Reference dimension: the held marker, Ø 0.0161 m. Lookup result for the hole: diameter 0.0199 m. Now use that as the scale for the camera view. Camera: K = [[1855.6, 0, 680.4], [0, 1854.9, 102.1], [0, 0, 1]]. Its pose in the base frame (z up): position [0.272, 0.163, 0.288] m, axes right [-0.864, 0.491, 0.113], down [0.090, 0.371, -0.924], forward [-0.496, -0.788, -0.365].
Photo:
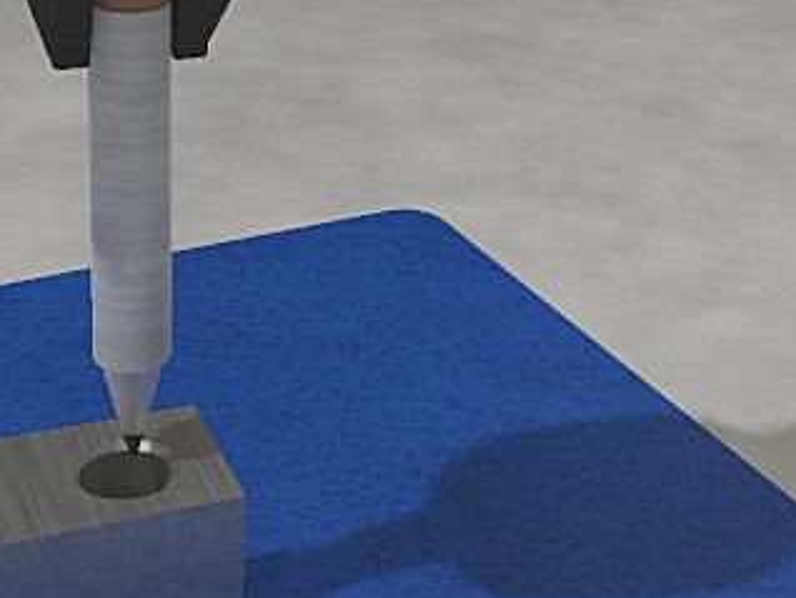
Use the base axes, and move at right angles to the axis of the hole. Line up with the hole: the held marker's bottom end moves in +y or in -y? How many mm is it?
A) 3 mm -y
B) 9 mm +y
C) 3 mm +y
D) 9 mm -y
C
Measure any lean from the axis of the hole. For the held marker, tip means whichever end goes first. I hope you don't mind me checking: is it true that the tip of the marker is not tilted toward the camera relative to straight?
Yes
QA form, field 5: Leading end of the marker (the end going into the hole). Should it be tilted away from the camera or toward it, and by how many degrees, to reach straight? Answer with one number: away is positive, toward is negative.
-2°
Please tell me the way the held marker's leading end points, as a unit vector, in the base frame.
[-0.02, -0.03, -1.00]
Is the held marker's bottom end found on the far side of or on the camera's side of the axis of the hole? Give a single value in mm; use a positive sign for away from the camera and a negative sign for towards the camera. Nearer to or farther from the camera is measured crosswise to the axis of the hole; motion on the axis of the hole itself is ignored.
4
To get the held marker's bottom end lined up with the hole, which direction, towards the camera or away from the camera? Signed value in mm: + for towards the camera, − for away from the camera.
4
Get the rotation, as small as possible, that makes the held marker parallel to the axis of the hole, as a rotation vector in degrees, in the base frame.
[2, -1, 0]
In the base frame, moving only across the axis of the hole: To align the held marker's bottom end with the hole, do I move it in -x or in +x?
+x
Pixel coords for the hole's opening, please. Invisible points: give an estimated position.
(126, 468)
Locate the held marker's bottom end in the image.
(133, 454)
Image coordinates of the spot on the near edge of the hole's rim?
(125, 494)
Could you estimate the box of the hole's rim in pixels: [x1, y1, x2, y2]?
[78, 443, 172, 494]
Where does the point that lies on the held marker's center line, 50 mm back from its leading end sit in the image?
(131, 254)
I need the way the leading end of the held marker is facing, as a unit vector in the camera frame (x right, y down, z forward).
[-0.11, 0.91, 0.40]
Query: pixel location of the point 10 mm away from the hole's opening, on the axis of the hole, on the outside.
(126, 429)
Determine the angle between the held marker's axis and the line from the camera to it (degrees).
55°
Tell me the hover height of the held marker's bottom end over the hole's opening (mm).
1 mm
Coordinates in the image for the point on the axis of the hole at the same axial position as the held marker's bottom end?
(126, 463)
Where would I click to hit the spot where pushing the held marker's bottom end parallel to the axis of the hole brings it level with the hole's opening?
(133, 459)
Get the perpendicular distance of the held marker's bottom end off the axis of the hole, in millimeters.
4 mm
